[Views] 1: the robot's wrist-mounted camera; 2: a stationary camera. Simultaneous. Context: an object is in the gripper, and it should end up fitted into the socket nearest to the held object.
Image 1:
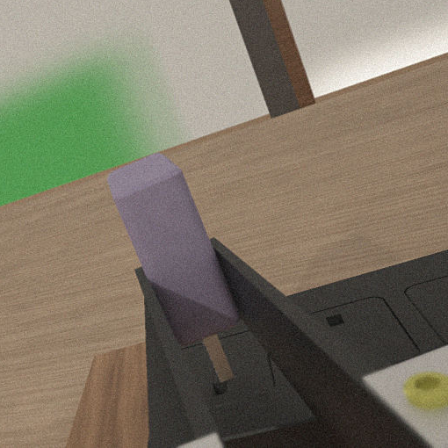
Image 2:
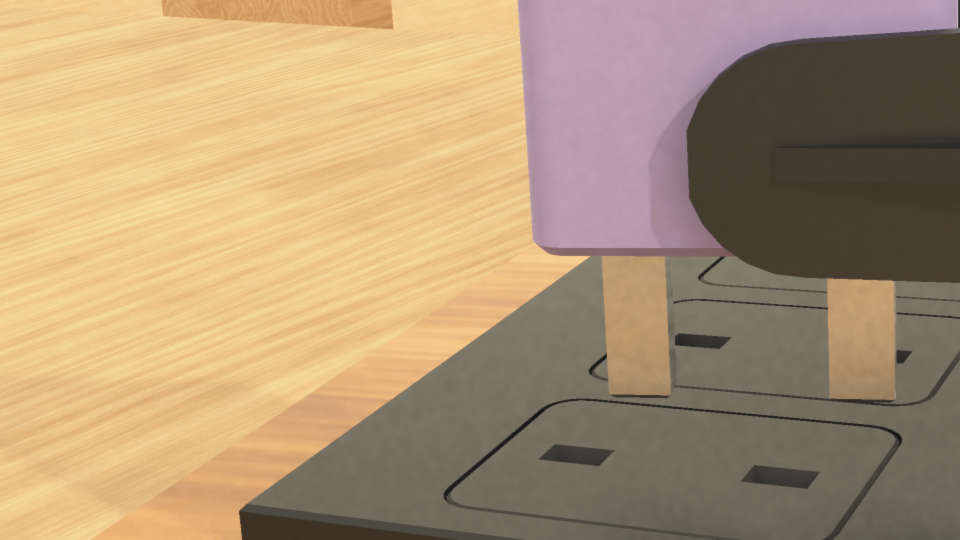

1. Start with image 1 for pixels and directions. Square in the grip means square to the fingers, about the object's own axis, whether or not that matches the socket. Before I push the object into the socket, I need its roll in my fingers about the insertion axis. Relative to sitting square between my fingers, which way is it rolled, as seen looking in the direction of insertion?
Clockwise
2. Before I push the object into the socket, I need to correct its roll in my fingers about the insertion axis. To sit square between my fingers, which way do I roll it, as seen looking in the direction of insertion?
Counterclockwise
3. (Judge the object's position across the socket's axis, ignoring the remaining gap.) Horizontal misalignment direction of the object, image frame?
right
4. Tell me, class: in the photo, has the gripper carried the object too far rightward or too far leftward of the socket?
It has carried it too far rightward.
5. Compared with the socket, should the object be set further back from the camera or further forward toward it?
Further back
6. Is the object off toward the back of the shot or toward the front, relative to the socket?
Toward the front
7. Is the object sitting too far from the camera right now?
No
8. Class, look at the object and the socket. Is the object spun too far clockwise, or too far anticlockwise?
anticlockwise
